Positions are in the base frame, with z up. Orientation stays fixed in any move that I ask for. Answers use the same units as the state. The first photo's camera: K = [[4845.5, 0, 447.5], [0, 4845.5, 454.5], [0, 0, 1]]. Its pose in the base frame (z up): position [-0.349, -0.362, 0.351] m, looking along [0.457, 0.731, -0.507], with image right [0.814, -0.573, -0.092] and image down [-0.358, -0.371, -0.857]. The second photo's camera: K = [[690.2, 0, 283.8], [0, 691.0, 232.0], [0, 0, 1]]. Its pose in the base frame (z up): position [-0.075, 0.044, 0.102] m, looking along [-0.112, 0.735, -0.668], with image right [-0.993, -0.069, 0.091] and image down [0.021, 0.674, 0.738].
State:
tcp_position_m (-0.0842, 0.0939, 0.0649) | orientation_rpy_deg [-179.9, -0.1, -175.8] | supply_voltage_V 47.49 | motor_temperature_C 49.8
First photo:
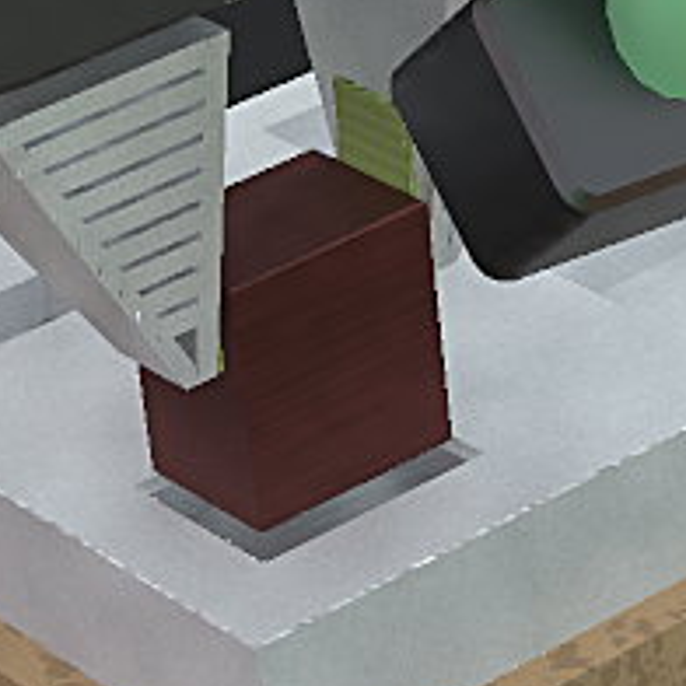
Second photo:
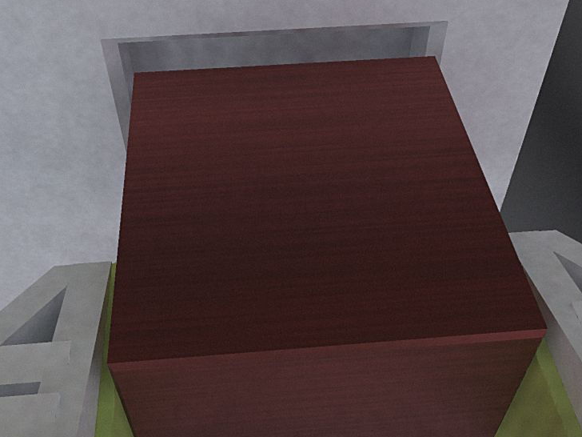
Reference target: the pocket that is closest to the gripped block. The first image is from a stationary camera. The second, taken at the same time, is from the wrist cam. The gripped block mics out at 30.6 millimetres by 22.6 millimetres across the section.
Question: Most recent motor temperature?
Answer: 49.8 C
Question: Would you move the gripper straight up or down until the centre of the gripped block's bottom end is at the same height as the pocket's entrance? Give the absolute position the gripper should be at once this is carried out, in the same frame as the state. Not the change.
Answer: (-0.0842, 0.0939, 0.0627)
